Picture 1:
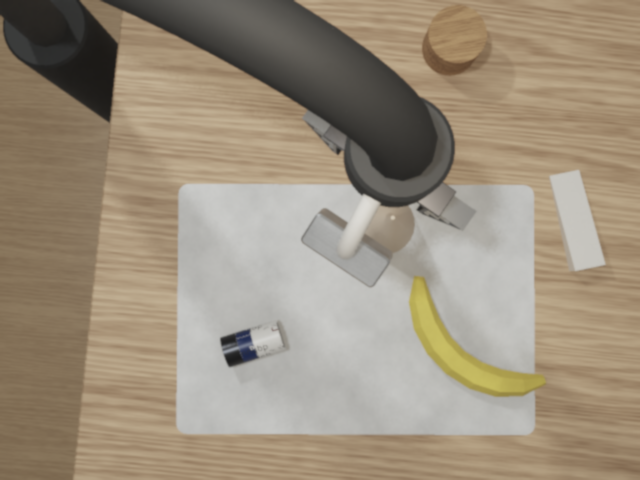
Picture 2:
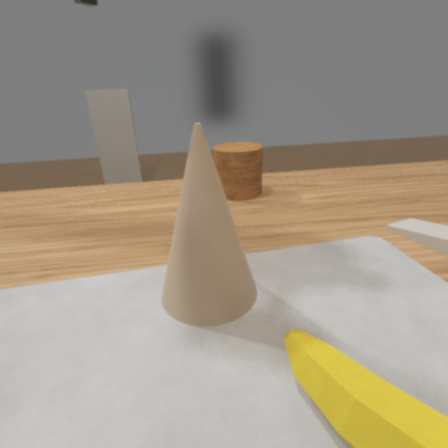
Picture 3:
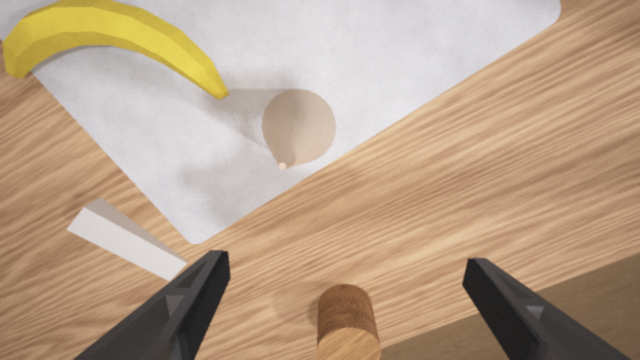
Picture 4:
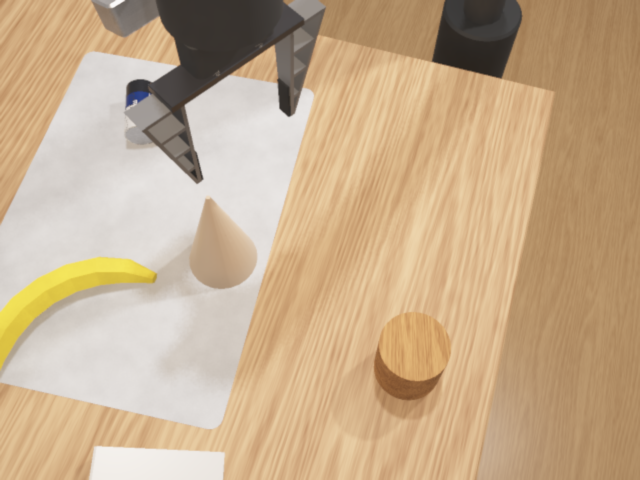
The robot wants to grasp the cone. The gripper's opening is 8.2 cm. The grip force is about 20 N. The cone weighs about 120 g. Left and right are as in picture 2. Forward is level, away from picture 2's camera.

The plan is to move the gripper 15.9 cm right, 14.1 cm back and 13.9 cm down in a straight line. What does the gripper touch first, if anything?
Nothing
